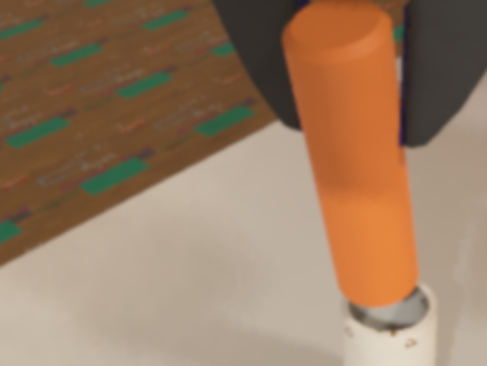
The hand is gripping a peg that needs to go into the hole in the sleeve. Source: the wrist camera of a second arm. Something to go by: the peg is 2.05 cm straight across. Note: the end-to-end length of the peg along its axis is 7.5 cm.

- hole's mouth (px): (388, 304)
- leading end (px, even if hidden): (378, 279)
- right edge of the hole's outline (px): (429, 303)
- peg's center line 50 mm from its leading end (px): (352, 127)
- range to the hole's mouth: 21.5 cm
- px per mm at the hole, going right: 3.9
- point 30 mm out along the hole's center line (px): (387, 206)
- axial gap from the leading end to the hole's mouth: 7.4 mm
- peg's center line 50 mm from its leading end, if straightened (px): (375, 98)
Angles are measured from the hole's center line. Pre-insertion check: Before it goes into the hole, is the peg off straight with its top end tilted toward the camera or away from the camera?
Its top end is tilted 12° toward the camera.
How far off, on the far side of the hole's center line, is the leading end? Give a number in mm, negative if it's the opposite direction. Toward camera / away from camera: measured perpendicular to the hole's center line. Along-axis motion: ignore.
0.9
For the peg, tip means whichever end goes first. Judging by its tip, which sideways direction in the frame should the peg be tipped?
Left
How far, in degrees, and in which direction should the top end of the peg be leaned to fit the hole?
5° to the right
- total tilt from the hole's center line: 13 deg
